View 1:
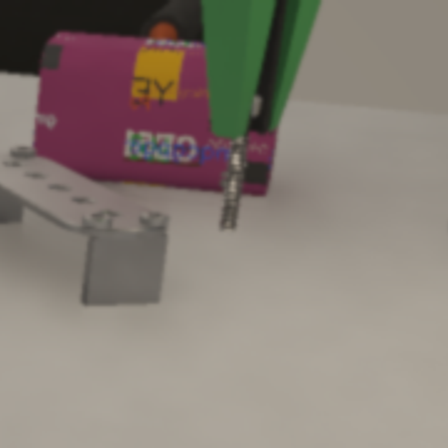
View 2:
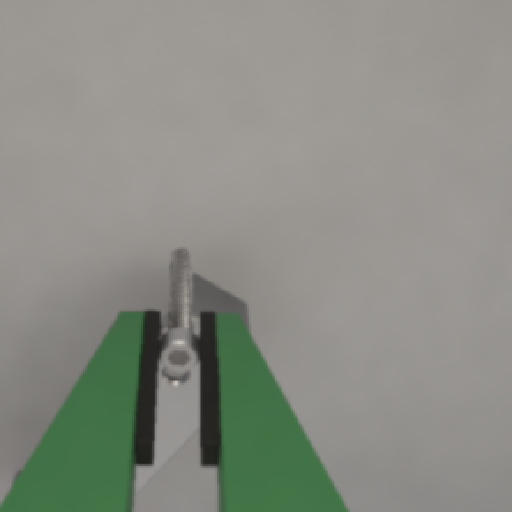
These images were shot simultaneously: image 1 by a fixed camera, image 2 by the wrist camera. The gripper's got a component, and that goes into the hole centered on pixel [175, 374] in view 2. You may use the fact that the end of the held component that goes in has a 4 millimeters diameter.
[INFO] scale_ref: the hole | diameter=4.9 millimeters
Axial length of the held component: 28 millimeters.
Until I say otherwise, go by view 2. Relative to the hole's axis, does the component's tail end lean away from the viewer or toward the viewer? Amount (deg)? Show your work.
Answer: If it were straight, the component would be seen about 32° from end-on
It's seen about 33° from end-on
Its tail end leans 33 - 32 = 1° away from the viewer, so its tip points toward the viewer
Answer: Away, 1 degree

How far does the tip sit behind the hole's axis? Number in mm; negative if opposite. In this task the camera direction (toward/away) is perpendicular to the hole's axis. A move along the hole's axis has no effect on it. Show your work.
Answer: View 2: tip at [181, 256], hole at [175, 374]
View 1: tip at [227, 230], hole at [109, 213]
Let g be the gap along the axis, d the offset away from view 2's camera, and s the offset to the right in view 2
s ≈ 0.8 mm
In view 2 it looks -21.0 mm out along the axis: 0.65 g + 0.76 d = -21.0
In view 1 it looks -1.5 mm out along the axis: 0.98 g + 0.11 d - 0.19 s = -1.5
Solving: g = 1.9 mm, d = -29.3 mm
Answer: -29.3

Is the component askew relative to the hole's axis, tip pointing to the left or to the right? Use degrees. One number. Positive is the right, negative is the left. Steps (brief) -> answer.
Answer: Tip at [181, 256]
20 mm back along its center line: [179, 325]
If it were straight, that would be at [180, 323]
The difference has a component of 0.9 px to the left
At about 6.28 px/mm, that's 0.9 / 6.28 = 0.1 mm
Its tail end leans asin(0.1 / 20) = 0° that way
Answer: 0

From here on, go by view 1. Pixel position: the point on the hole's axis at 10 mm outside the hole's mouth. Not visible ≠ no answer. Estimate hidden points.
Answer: [115, 168]

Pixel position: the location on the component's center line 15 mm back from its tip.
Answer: [237, 159]

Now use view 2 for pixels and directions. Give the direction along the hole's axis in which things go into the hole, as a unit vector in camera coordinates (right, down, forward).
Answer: [-0.03, -0.67, 0.74]

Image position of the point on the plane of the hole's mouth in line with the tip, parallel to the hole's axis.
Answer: [181, 251]

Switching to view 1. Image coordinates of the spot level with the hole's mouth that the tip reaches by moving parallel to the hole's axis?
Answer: [226, 238]

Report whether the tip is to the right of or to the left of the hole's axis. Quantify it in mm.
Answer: Right, 25.4 mm

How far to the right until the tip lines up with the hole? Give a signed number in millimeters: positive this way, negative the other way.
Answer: -25.4
